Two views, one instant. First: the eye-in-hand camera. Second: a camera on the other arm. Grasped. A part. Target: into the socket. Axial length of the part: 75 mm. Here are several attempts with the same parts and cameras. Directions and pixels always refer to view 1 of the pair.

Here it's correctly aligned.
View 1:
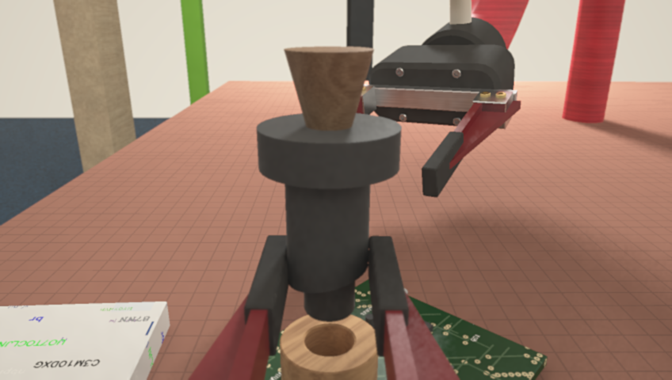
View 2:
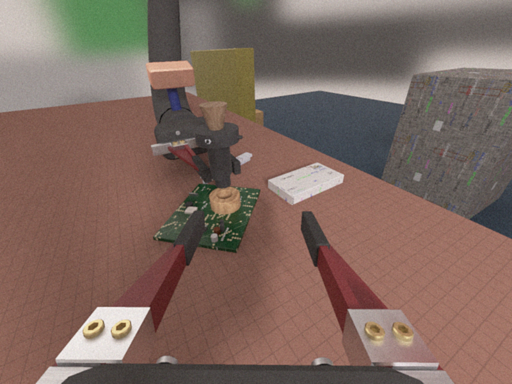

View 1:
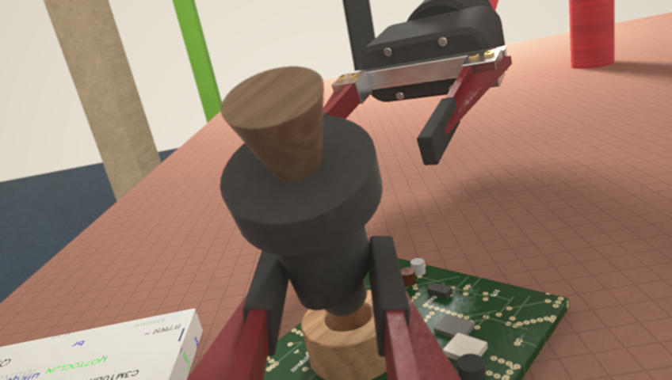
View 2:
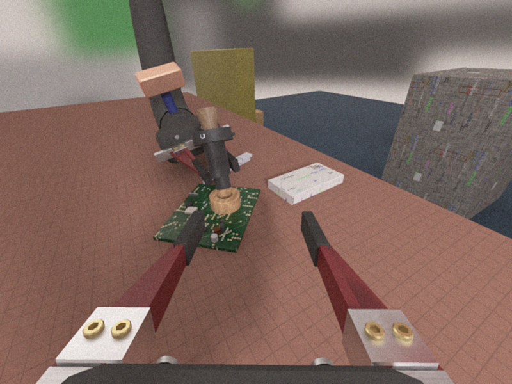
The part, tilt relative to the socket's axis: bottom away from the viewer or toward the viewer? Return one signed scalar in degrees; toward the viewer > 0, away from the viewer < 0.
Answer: -23
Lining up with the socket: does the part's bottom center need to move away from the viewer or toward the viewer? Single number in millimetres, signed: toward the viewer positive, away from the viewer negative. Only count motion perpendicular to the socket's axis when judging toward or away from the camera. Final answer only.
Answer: 0.1
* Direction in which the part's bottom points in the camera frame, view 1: [0.21, 0.71, 0.67]

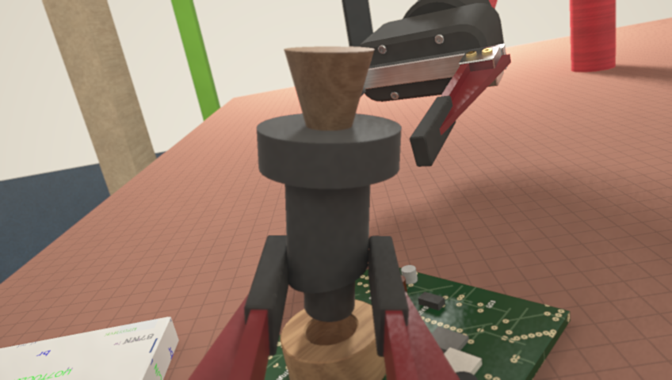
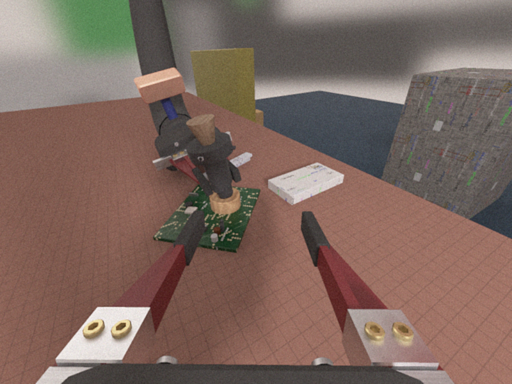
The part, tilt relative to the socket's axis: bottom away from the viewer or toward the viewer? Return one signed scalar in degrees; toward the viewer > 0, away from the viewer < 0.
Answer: -2
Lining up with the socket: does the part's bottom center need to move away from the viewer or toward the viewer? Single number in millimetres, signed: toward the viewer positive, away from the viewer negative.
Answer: 4.9
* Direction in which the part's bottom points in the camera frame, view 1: [0.00, 0.94, 0.33]

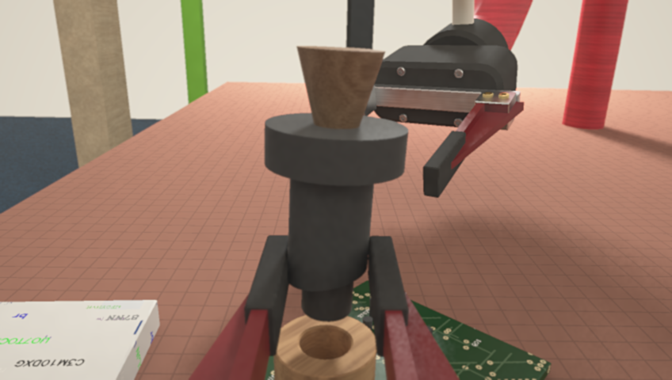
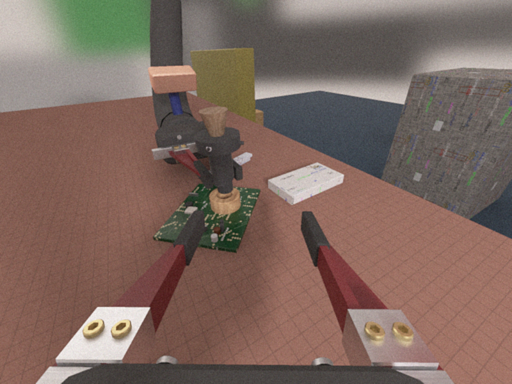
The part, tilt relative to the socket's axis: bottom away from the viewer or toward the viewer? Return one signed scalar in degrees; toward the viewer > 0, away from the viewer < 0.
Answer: 1
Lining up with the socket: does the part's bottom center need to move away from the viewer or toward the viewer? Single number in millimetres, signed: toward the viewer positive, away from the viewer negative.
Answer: 5.0
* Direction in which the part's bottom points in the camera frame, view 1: [-0.05, 0.95, 0.31]
